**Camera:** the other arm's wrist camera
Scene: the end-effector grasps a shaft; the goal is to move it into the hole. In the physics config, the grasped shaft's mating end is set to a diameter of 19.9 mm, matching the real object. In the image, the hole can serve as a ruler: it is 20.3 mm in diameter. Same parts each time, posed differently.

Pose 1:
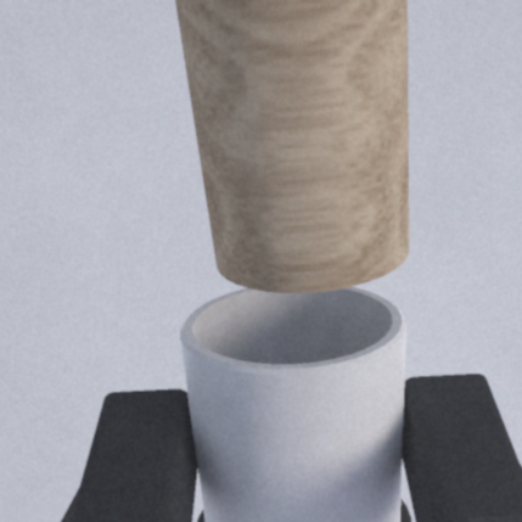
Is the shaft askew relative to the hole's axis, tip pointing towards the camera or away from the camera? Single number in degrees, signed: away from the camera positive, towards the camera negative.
3

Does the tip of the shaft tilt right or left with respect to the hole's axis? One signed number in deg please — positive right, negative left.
2

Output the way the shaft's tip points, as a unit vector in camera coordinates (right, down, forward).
[0.08, 0.82, 0.56]

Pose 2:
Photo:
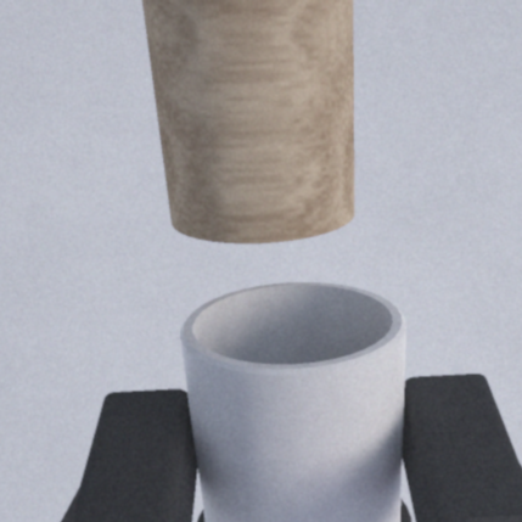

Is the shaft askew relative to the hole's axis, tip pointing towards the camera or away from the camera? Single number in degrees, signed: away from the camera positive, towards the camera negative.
0

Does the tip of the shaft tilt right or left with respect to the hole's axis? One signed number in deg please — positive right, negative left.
0

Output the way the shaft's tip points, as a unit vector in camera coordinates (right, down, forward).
[0.03, 0.85, 0.52]

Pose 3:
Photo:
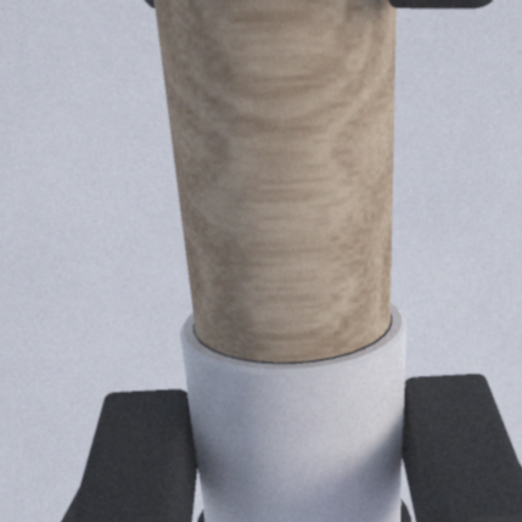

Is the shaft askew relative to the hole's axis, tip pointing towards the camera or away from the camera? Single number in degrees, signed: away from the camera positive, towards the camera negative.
0

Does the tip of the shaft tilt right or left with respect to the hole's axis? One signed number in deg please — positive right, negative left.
0

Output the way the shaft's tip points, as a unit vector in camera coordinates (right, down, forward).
[0.03, 0.85, 0.52]

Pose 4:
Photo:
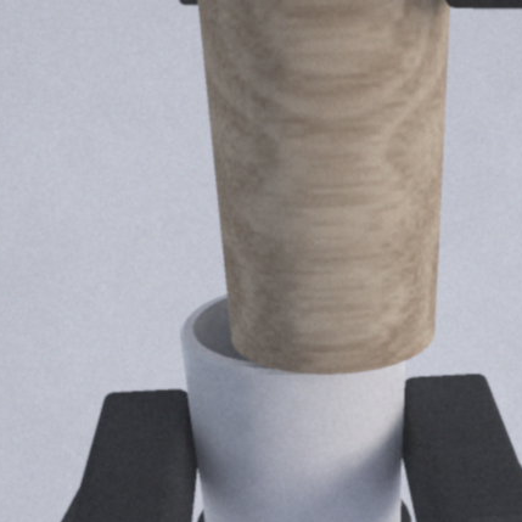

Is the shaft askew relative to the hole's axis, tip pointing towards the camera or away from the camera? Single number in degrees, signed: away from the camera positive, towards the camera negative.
-1

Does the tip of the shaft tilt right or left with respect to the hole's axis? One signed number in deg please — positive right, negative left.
0

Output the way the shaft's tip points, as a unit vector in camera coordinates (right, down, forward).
[0.04, 0.86, 0.51]

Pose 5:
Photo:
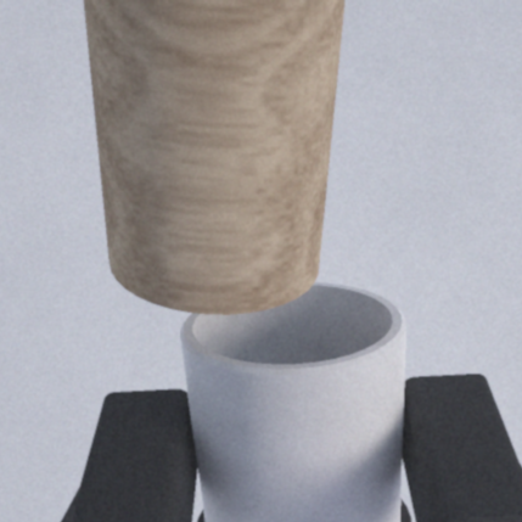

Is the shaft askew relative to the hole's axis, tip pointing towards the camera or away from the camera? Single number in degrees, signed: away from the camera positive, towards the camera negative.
9

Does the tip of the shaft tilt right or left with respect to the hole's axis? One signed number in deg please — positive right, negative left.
-6

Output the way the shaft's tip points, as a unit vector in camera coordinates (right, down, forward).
[-0.08, 0.76, 0.64]

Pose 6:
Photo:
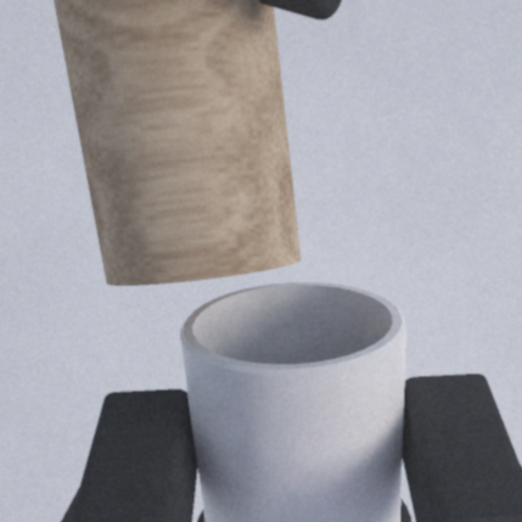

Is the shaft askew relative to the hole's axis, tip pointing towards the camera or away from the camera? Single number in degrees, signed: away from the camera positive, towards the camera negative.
-14

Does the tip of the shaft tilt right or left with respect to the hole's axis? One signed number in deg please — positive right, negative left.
3

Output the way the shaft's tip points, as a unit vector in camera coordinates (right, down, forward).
[0.10, 0.95, 0.31]

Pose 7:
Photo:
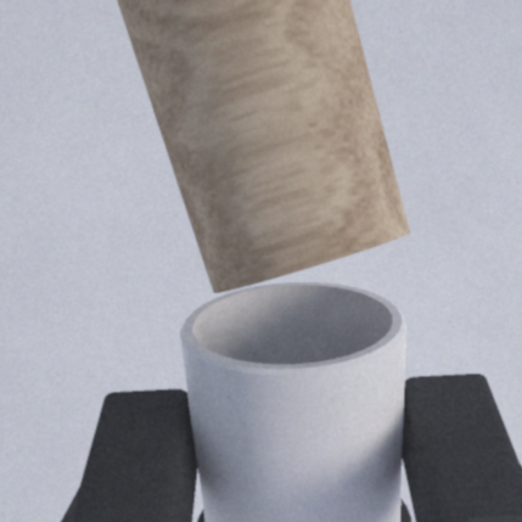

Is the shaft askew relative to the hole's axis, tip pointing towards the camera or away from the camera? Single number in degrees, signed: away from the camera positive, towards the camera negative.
-16

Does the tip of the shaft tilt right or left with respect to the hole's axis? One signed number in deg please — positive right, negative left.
14

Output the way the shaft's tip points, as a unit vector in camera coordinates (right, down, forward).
[0.29, 0.92, 0.25]

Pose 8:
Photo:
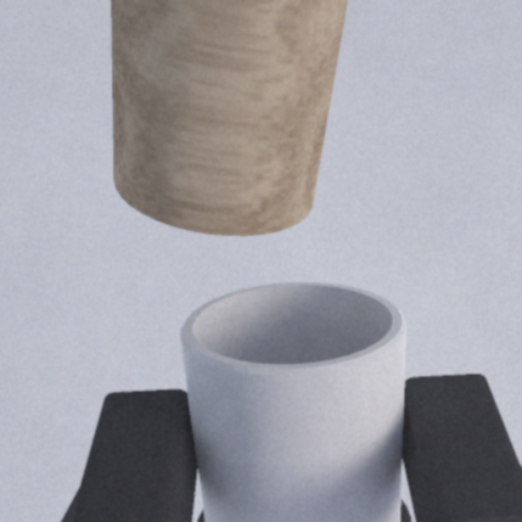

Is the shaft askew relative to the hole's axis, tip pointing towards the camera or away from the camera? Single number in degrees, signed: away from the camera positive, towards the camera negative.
12

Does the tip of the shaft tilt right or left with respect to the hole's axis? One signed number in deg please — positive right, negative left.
-10

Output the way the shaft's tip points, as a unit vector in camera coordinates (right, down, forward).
[-0.16, 0.73, 0.67]
